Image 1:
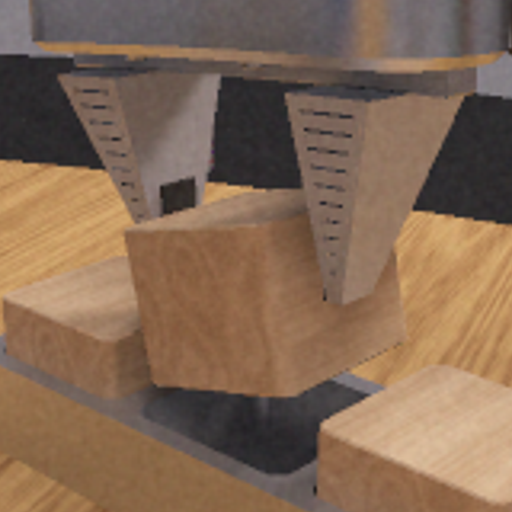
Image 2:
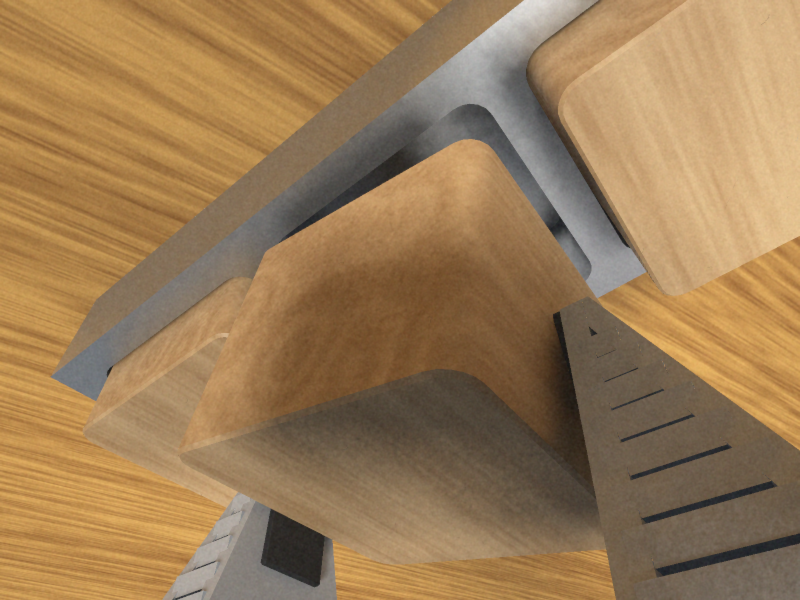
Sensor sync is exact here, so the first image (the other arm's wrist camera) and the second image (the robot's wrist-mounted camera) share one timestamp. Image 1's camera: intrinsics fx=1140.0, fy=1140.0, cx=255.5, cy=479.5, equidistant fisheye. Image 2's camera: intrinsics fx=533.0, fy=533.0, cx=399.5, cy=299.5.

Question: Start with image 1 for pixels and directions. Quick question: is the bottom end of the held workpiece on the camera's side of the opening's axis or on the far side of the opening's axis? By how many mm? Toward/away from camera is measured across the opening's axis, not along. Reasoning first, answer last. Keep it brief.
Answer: Image 1: leading end at (280, 361), opening at (269, 410)
Image 2: leading end at (435, 289), opening at (439, 263)
Let g be the gap along the axis, d the offset away from image 1's camera, and s the offset to the right in image 1
s ≈ 2.3 mm
In image 1 it looks 11.4 mm out along the axis: 0.89 g + 0.45 d = 11.4
In image 2 it looks -1.5 mm across the axis (right is positive): -0.92 d + 0.4 s = -1.5
Solving: g = 11.5 mm, d = 2.6 mm
Answer: Far side, 2.6 mm

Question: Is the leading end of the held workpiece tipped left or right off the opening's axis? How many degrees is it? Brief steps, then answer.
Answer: Leading end at (280, 361)
30 mm back along its center line: (259, 235)
If it were straight, that would be at (284, 239)
The difference has a component of 25.2 px left
At about 4.46 px/mm, that's 25.2 / 4.46 = 5.7 mm
Its back end leans asin(5.7 / 30) = 11° that way, so its leading end points right
Answer: Right, 11°

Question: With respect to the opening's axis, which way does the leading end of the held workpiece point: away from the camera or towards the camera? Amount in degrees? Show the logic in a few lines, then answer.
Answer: If it were straight, the held workpiece would be seen about 66° from end-on
It's seen about 75° from end-on
Its back end leans 75 - 66 = 9° away from the camera, so its leading end points towards the camera
Answer: Towards, 9°

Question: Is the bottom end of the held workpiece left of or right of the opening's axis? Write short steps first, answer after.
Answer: Leading end at (280, 361), opening at (269, 410)
Gap along the axis ≈ 11.5 mm
Pushed straight in, it lands at (279, 405)
Its miss has a component of 9.6 px right
Scale that way ≈ 4.23 px/mm
Offset = 9.6 / 4.23 = 2.3 mm
Answer: Right
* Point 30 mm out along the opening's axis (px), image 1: (272, 290)
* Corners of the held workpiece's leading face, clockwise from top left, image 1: (149, 384), (273, 331), (411, 339), (289, 399)
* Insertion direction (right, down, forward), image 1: [-0.02, 0.86, 0.51]
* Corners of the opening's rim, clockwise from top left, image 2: (266, 250), (476, 91), (599, 274), (414, 376)
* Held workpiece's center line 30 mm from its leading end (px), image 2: (414, 450)
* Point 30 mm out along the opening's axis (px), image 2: (461, 380)
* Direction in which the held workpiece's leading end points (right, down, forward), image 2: [0.14, -0.74, 0.65]
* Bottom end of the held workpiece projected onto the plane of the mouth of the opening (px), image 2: (429, 251)

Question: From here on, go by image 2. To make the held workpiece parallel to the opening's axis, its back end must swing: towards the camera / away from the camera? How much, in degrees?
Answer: Towards, 7°
